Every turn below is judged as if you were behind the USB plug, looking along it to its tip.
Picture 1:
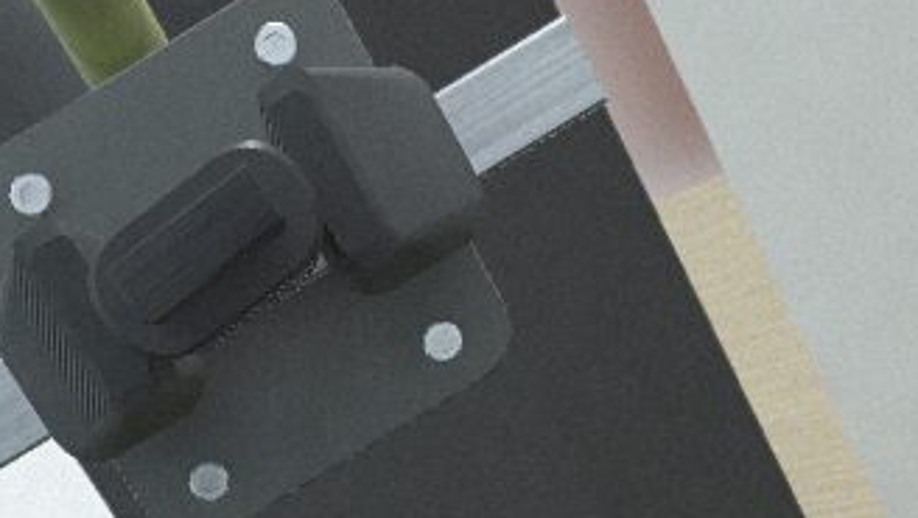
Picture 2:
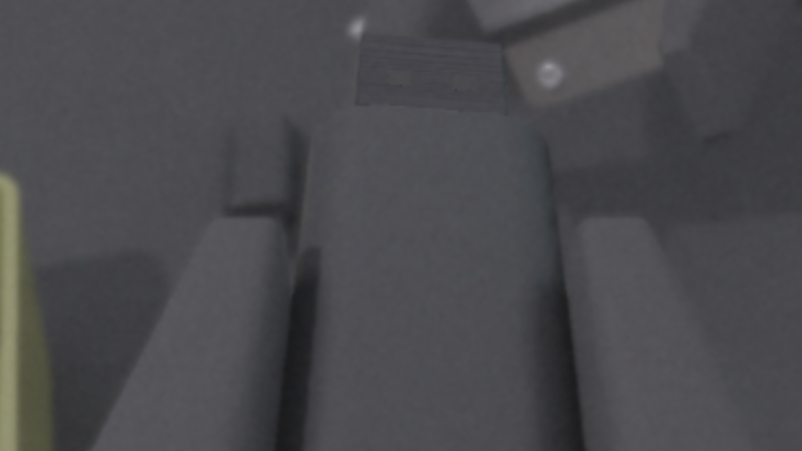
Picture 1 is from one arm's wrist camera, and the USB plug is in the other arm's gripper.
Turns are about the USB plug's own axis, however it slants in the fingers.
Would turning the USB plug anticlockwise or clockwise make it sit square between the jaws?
Anticlockwise
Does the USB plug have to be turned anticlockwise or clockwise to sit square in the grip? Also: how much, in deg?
Anticlockwise, 6°
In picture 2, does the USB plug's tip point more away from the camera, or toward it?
Away
